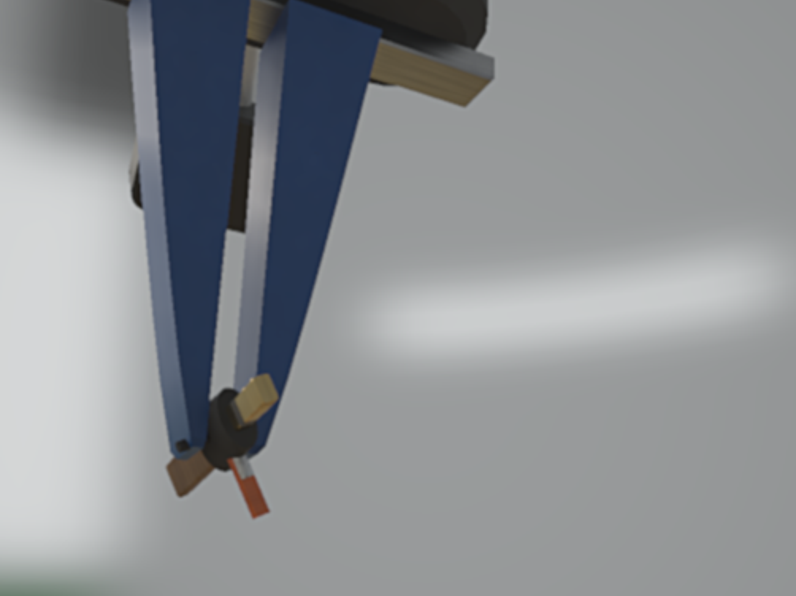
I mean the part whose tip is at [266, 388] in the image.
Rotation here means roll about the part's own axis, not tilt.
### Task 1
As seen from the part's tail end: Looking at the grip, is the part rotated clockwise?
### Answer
Yes

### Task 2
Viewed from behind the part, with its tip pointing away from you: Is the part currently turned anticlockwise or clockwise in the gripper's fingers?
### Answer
Clockwise

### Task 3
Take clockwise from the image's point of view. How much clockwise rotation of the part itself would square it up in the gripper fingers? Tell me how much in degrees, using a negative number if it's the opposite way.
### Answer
27
